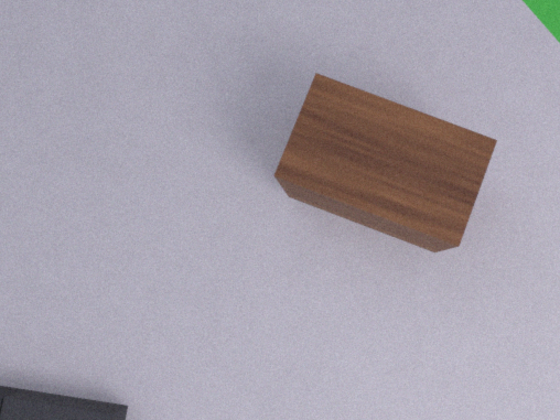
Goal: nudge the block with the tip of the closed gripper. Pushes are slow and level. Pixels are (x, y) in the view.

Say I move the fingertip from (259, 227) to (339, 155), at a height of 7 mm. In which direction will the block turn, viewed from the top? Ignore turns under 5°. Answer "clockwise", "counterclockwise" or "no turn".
clockwise
